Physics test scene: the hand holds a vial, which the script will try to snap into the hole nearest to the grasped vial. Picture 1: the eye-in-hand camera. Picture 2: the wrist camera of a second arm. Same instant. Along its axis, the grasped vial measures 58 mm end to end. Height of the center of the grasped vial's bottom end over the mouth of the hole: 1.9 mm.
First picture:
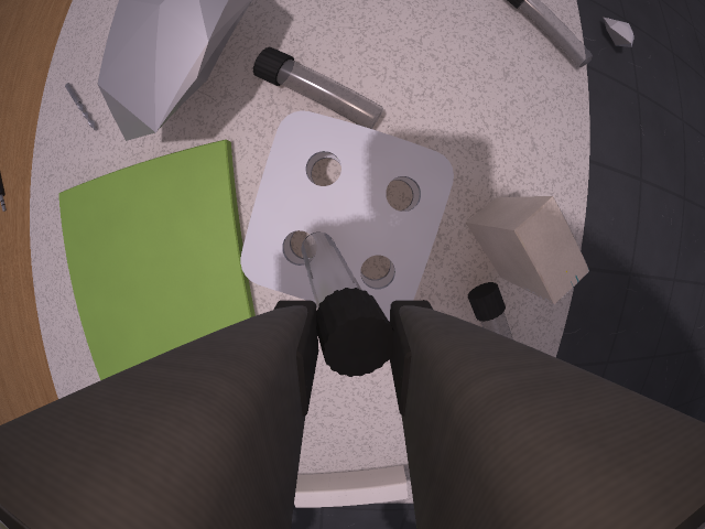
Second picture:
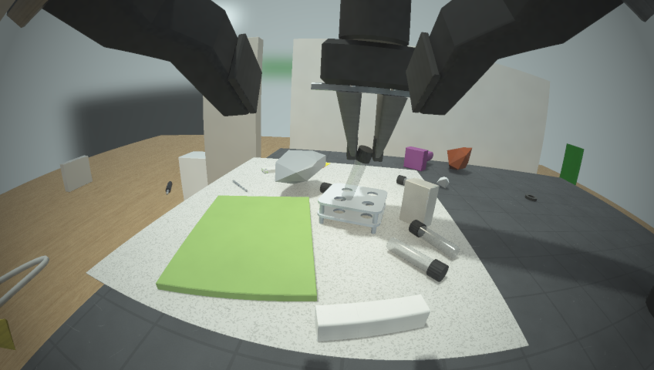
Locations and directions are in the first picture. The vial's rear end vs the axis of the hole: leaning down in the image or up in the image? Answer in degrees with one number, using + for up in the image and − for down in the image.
-13
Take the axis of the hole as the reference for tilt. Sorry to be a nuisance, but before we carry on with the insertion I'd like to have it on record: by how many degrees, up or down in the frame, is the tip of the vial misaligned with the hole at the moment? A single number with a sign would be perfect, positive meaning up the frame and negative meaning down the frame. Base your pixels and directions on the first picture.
+13°
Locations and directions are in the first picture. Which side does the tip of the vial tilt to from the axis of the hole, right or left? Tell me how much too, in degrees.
left, 14 degrees
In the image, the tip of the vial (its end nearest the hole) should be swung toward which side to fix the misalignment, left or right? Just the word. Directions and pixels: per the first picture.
right
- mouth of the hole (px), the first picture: (299, 248)
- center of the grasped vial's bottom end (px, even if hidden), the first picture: (317, 247)
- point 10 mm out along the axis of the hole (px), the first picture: (294, 251)
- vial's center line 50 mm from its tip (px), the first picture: (351, 326)
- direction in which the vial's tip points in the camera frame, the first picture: [-0.24, -0.39, 0.89]
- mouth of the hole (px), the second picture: (340, 198)
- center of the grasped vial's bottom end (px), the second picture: (346, 197)
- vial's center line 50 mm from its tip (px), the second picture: (363, 156)
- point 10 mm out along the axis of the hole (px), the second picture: (340, 189)
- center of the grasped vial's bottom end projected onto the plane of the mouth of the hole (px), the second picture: (346, 198)
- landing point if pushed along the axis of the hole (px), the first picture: (318, 246)
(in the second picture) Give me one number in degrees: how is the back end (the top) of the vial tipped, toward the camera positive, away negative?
+12°
